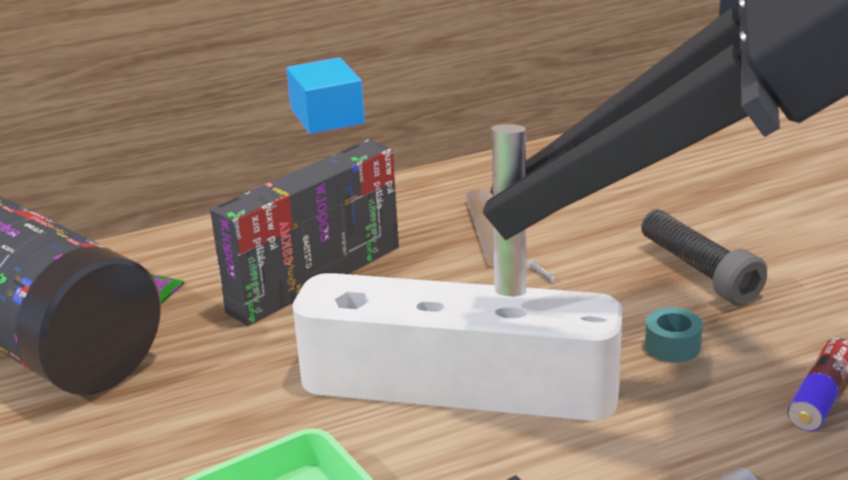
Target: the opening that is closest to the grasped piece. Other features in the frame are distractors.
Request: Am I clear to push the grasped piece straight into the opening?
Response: Yes. It's lined up and straight, so guide it straight in.
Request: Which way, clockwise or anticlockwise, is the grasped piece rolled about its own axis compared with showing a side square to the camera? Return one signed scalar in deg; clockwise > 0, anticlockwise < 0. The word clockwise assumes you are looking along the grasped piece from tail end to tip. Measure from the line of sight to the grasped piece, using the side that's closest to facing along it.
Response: 9
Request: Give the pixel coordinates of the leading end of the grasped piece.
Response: (510, 291)
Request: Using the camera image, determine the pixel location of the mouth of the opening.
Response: (510, 312)
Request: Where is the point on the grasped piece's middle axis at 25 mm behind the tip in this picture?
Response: (509, 237)
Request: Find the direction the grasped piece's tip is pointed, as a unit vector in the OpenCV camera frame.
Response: [0.05, 0.87, 0.49]
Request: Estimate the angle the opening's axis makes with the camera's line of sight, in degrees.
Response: 57°
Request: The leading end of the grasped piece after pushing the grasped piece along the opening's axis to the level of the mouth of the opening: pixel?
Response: (510, 312)
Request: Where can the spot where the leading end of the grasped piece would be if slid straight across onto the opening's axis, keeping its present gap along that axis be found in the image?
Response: (510, 291)
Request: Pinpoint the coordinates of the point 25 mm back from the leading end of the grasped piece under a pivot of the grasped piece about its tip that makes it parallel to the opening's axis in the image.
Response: (509, 237)
